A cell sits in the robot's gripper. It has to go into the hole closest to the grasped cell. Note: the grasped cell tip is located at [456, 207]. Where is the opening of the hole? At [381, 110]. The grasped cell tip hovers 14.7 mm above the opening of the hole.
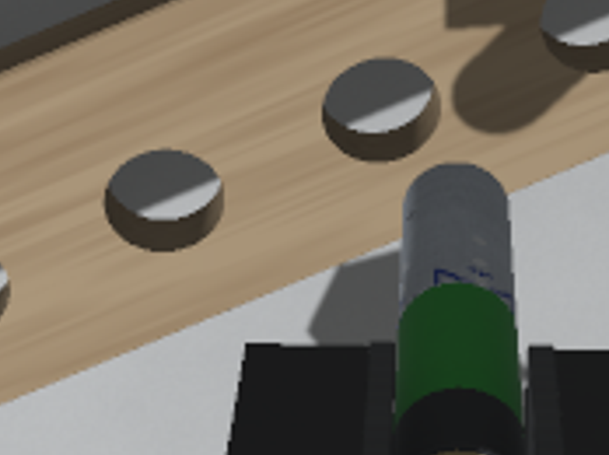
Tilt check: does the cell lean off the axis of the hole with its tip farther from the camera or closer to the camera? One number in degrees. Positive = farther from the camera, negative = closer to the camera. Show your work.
Tip at [456, 207]
30 mm back along its center line: [458, 392]
If it were straight, that would be at [504, 404]
The difference has a component of 20.4 px closer to the camera
At about 9.66 px/mm, that's 20.4 / 9.66 = 2.1 mm
Its tail end leans asin(2.1 / 30) = 4° that way, so its tip points farther from the camera
Answer: +4

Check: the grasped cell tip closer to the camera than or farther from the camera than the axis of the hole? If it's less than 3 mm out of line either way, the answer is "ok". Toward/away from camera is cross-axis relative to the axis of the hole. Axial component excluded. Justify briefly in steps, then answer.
Tip at [456, 207], hole at [381, 110]
Gap along the axis ≈ 14.7 mm
Pushed straight in, it lands at [437, 130]
Its miss has a component of 31.9 px farther from the camera
Scale that way ≈ 8.2 px/mm
Offset = 31.9 / 8.2 = 3.9 mm
Answer: farther

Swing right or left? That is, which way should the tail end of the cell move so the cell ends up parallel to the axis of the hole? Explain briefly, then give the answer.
Tip at [456, 207]
30 mm back along its center line: [458, 392]
If it were straight, that would be at [504, 404]
The difference has a component of 42.3 px left
At about 11.98 px/mm, that's 42.3 / 11.98 = 3.5 mm
Its tail end leans asin(3.5 / 30) = 7° that way, so its tip points right
Answer: right

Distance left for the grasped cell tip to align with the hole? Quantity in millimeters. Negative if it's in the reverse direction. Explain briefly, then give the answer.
Tip at [456, 207], hole at [381, 110]
Gap along the axis ≈ 14.7 mm
Pushed straight in, it lands at [437, 130]
Its miss has a component of 50.1 px right
Scale that way ≈ 9.47 px/mm
Offset = 50.1 / 9.47 = 5.3 mm
Answer: +5.3

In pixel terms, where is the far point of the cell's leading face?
[464, 250]

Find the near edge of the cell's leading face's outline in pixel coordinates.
[446, 162]

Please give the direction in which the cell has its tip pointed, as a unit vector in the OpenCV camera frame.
[0.00, -0.32, 0.95]

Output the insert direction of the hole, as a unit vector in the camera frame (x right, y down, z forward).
[-0.13, -0.37, 0.92]
